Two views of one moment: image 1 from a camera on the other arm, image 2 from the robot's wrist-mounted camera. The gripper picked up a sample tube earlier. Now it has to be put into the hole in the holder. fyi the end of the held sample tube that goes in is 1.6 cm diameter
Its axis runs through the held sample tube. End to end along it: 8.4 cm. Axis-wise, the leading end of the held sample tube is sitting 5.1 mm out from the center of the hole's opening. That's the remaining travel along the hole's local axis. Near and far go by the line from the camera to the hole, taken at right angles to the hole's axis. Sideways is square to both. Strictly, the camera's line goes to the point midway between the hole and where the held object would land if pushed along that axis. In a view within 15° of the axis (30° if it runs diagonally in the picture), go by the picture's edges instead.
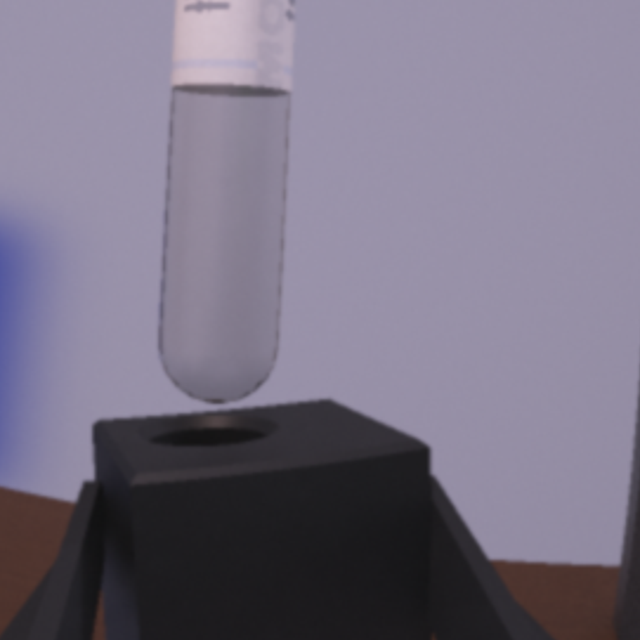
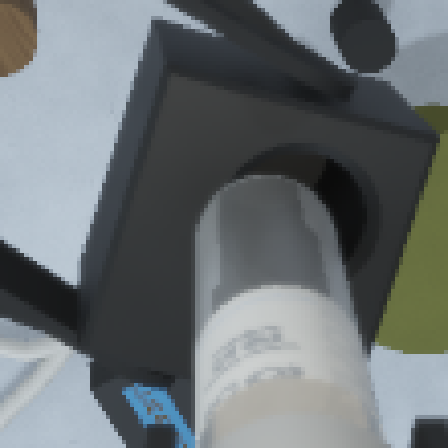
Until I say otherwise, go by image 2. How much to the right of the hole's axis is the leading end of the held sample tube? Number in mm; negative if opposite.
-4

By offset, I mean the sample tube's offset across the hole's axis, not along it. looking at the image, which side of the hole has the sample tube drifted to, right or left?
left
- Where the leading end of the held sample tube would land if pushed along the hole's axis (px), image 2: [258, 210]
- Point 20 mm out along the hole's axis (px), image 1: [201, 288]

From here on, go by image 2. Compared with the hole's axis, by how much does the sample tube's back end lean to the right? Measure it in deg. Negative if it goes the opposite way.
-5

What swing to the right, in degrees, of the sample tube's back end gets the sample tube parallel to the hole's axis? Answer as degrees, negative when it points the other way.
+5
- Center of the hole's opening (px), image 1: [207, 429]
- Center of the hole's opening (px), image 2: [300, 220]
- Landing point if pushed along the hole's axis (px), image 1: [217, 437]
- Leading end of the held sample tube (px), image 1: [215, 401]
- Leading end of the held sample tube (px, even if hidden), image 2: [263, 221]

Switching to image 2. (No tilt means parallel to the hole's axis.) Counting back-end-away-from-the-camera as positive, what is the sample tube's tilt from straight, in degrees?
2 degrees

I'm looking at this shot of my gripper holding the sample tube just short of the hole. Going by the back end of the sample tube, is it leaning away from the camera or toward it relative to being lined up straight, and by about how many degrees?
Away from the camera, 2°
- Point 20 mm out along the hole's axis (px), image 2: [322, 267]
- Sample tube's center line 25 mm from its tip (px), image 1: [225, 215]

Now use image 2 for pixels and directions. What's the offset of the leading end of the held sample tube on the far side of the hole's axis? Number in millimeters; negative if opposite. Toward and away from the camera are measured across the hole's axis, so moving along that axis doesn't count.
-3
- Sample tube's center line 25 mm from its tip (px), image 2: [272, 299]

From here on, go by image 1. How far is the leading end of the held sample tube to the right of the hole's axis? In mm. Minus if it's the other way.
+1

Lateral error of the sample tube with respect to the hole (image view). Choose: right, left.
Right
